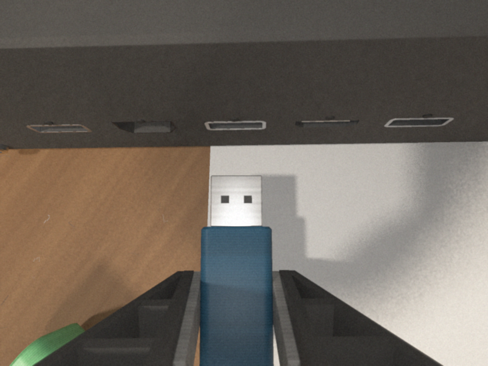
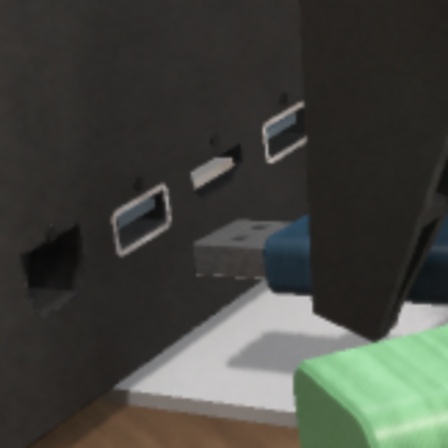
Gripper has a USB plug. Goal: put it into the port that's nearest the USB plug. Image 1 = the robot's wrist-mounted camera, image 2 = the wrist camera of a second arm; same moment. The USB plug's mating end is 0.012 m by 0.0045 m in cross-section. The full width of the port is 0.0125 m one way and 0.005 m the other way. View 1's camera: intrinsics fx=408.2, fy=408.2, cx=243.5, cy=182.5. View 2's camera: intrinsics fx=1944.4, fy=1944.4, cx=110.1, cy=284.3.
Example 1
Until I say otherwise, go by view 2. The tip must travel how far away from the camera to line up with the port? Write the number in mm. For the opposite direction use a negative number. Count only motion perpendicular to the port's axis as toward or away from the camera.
-1.1

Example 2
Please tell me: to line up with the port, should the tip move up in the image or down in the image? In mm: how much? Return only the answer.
3.1 mm up

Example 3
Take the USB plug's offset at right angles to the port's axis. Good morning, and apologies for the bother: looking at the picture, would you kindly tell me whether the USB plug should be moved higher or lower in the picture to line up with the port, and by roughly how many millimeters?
Higher, by 3.1 mm

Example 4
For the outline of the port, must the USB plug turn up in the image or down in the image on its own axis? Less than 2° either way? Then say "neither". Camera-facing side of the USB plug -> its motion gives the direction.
down

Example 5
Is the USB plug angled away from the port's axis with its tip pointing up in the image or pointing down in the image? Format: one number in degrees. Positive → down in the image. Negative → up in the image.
0

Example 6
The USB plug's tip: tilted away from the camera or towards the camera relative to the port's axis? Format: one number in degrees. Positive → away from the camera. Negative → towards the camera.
0

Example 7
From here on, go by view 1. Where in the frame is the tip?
(236, 176)

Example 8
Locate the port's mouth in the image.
(235, 125)

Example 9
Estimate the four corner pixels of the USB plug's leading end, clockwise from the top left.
(210, 175), (262, 175), (260, 178), (211, 178)

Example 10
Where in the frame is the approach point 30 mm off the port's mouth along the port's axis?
(236, 255)

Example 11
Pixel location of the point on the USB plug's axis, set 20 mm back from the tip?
(236, 261)

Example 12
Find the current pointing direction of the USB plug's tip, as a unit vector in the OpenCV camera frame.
[0.00, -0.99, 0.15]

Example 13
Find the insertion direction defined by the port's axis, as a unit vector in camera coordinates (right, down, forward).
[-0.01, -0.99, 0.15]

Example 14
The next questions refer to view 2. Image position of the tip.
(216, 246)

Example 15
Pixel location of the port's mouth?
(142, 219)

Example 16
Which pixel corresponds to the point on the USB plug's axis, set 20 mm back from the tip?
(346, 254)

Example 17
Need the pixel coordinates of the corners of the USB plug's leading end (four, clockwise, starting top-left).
(191, 243), (236, 219), (239, 250), (194, 275)

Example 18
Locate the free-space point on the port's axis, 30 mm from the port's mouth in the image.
(332, 230)

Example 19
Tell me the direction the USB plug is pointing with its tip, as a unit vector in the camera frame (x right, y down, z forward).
[-0.82, -0.06, 0.57]

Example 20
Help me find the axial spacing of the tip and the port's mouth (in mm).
11.6

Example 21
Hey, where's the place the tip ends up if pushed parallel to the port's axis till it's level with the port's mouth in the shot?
(145, 242)

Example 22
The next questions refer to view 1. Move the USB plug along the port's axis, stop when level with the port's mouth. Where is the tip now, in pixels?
(236, 129)

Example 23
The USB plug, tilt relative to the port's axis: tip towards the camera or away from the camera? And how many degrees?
0°

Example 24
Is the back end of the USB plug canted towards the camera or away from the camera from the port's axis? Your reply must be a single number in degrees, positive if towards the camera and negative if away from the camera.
0
